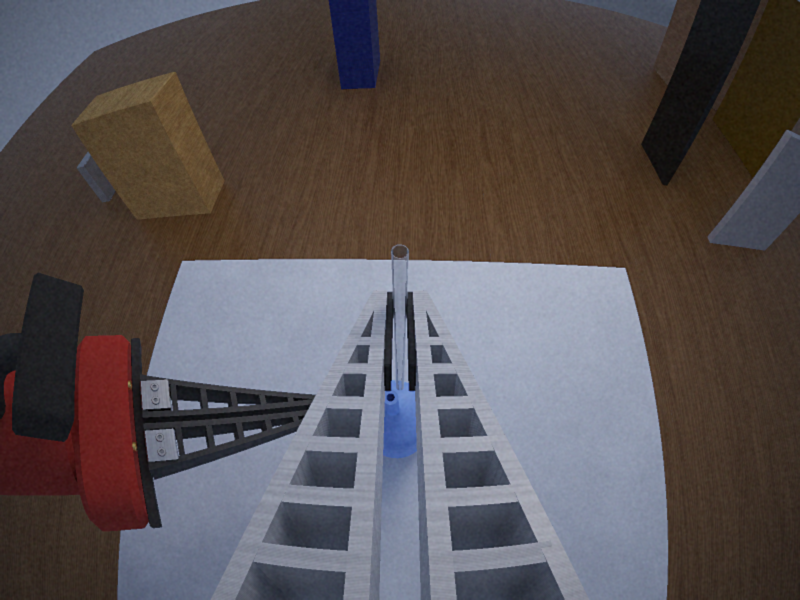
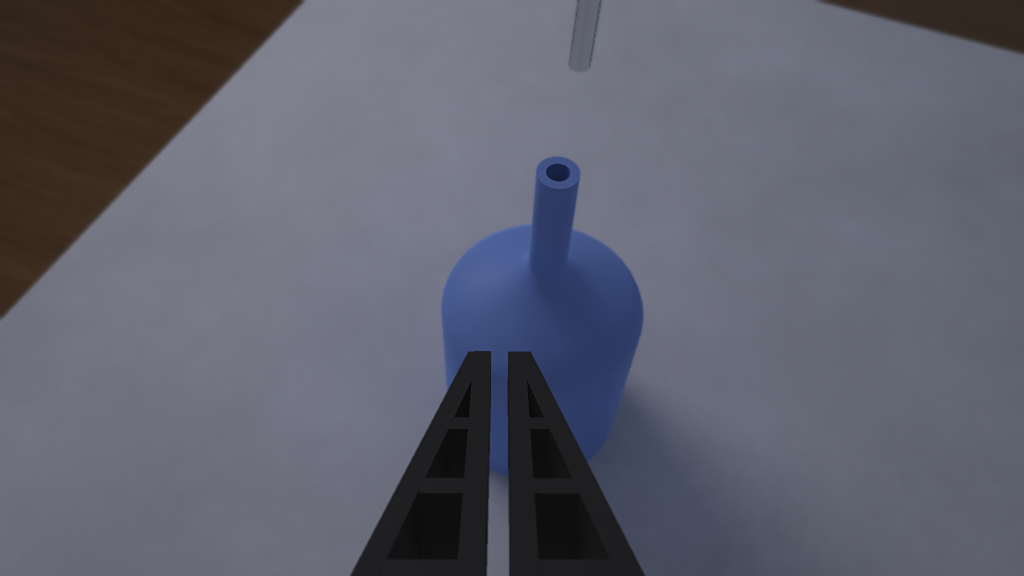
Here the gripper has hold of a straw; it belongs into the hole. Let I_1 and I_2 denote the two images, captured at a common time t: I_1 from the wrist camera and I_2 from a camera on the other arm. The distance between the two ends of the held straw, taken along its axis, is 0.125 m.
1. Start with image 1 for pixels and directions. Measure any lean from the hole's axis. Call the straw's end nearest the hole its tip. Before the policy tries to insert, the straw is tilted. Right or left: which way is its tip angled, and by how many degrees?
Left, 1.6 degrees
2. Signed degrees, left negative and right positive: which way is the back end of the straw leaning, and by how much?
+1.6°
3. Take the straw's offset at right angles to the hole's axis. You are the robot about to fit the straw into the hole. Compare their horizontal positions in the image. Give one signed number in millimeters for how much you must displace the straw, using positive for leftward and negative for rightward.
+6.3 mm
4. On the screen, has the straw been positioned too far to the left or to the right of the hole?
It has been positioned too far to the right.
